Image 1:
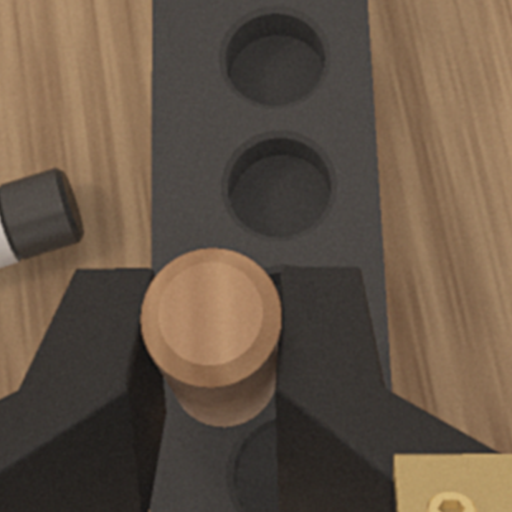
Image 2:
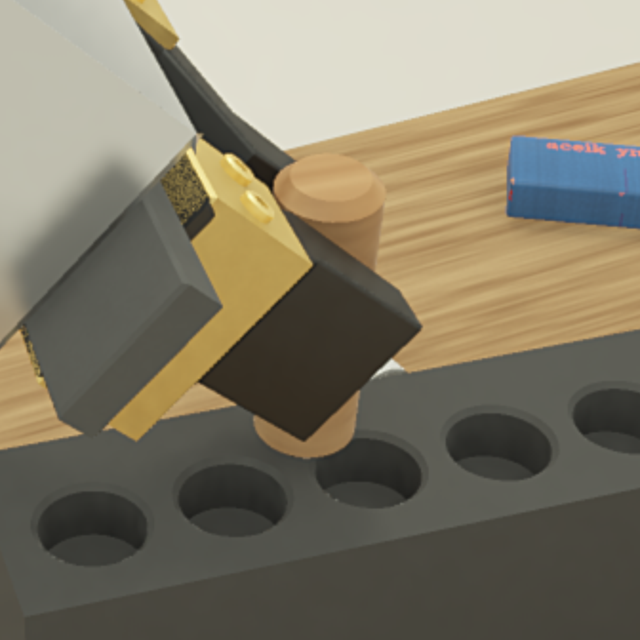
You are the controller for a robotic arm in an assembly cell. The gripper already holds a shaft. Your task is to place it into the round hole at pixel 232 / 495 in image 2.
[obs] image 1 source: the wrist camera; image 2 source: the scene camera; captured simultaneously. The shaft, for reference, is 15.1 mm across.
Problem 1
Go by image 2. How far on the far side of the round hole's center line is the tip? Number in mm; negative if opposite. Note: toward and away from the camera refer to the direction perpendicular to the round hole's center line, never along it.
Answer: 13
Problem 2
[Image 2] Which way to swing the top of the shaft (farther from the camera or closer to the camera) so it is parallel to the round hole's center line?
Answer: Farther
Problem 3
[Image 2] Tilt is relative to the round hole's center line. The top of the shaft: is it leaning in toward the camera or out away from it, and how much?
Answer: In toward the camera, 3 degrees
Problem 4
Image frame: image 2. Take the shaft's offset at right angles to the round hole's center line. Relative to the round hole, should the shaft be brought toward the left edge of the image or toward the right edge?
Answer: It should be brought toward the left edge.
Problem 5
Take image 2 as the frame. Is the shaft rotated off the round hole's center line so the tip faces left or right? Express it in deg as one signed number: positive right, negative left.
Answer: -1
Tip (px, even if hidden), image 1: [225, 374]
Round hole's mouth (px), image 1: [288, 473]
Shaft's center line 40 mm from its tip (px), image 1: [213, 324]
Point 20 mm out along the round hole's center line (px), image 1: [283, 464]
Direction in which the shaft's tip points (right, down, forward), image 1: [-0.06, 0.33, 0.94]
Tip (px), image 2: [303, 432]
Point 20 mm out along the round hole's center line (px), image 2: [238, 388]
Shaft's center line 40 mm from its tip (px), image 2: [326, 217]
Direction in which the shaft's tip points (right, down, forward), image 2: [-0.01, 0.76, 0.65]
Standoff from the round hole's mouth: 2 mm
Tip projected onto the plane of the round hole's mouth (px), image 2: [302, 440]
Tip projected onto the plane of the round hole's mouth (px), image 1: [226, 375]
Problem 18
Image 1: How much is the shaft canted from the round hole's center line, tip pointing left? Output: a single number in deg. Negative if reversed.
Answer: 3
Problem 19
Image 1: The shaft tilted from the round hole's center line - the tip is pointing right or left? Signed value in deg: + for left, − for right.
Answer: 3
